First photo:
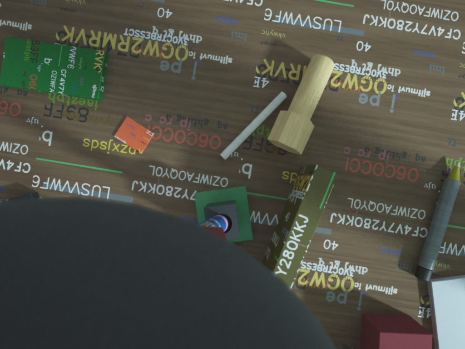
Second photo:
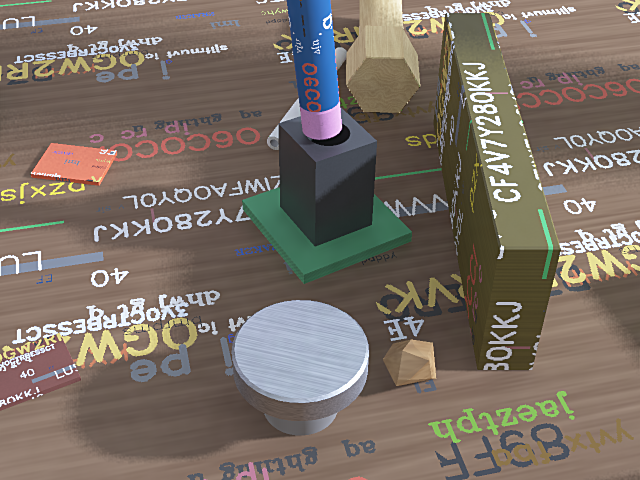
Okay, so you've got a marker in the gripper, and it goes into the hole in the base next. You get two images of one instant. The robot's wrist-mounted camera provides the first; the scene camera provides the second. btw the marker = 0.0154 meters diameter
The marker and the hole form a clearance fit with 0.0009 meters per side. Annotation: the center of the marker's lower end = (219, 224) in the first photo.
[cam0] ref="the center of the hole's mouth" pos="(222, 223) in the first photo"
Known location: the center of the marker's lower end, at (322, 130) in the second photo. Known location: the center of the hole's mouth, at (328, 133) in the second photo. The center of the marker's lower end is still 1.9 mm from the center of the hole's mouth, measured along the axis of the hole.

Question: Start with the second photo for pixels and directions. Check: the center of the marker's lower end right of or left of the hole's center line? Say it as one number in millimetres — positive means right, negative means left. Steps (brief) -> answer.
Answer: Leading end at (322, 130), hole at (328, 133)
Gap along the axis ≈ 1.9 mm
Pushed straight in, it lands at (322, 134)
Its miss has a component of 5.9 px left
Scale that way ≈ 2.56 px/mm
Offset = 5.9 / 2.56 = 2.3 mm
=> -2.3

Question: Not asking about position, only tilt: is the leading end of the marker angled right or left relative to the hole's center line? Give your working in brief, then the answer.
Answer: Leading end at (322, 130)
30 mm back along its center line: (315, 62)
If it were straight, that would be at (323, 62)
The difference has a component of 8.3 px left
At about 2.72 px/mm, that's 8.3 / 2.72 = 3.1 mm
Its tail end leans asin(3.1 / 30) = 6° that way, so its leading end points right
=> Right

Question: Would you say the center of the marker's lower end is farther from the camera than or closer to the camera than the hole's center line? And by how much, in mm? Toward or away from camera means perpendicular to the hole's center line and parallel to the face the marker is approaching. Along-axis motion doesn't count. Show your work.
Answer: Leading end at (322, 130), hole at (328, 133)
Gap along the axis ≈ 1.9 mm
Pushed straight in, it lands at (322, 134)
Its miss has a component of 1.2 px closer to the camera
Scale that way ≈ 1.48 px/mm
Offset = 1.2 / 1.48 = 0.8 mm
=> 0.8 mm closer

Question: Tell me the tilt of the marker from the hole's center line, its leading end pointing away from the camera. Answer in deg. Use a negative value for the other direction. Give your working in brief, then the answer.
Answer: Leading end at (322, 130)
30 mm back along its center line: (315, 62)
If it were straight, that would be at (323, 62)
The difference has a component of 1.0 px farther from the camera
At about 1.42 px/mm, that's 1.0 / 1.42 = 0.7 mm
Its tail end leans asin(0.7 / 30) = 1° that way, so its leading end points closer to the camera
=> -1
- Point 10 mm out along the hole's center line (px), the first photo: (221, 225)
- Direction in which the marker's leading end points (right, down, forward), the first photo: [0.08, 0.06, 1.00]
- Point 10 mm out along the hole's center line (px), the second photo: (328, 111)
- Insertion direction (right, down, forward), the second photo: [-0.01, 0.75, 0.66]
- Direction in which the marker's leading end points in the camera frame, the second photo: [0.09, 0.76, 0.64]
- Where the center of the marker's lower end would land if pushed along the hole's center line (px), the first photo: (219, 223)

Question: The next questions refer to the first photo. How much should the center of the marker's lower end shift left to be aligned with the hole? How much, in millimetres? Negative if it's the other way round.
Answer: -2.4

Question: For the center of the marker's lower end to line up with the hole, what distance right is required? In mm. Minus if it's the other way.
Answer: 2.4
